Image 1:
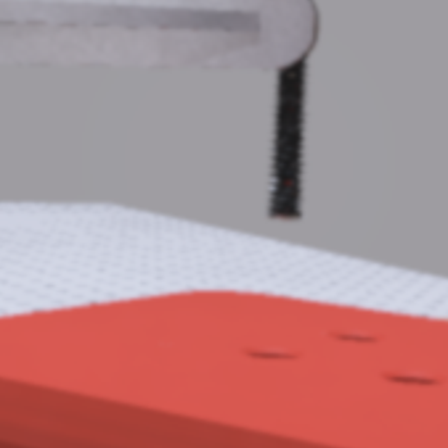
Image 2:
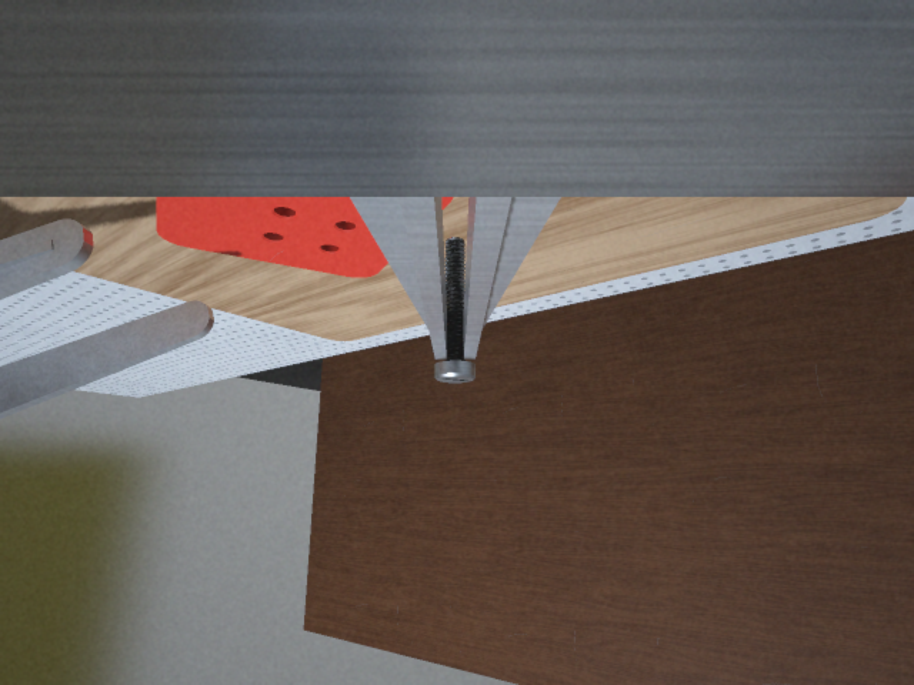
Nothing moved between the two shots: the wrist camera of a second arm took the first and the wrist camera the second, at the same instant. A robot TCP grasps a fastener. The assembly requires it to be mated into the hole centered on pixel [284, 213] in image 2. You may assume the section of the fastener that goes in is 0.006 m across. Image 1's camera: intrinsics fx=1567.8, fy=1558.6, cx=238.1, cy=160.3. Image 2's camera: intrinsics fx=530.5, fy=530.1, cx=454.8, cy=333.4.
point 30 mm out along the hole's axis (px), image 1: (284, 104)
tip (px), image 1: (284, 218)
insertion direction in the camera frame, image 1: [-0.05, 1.00, 0.05]
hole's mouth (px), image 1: (272, 353)
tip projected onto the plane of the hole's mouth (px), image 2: (455, 205)
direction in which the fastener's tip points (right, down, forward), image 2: [0.00, -0.96, 0.27]
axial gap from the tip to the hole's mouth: 11.7 mm
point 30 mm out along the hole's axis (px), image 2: (275, 304)
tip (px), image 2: (455, 240)
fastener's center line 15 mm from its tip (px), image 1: (289, 121)
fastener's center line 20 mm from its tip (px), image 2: (455, 304)

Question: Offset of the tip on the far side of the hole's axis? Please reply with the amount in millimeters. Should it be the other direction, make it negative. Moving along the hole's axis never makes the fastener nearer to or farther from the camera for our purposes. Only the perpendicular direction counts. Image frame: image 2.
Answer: -14.1

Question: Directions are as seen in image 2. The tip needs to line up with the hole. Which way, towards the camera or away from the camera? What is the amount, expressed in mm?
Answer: 14.1 mm away
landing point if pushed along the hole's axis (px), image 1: (280, 293)
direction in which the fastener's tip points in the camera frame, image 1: [-0.05, 1.00, 0.05]

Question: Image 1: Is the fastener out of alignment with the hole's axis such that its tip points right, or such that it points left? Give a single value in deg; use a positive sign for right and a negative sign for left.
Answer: 0

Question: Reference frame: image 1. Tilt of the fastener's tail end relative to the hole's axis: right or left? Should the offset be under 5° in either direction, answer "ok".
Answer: ok
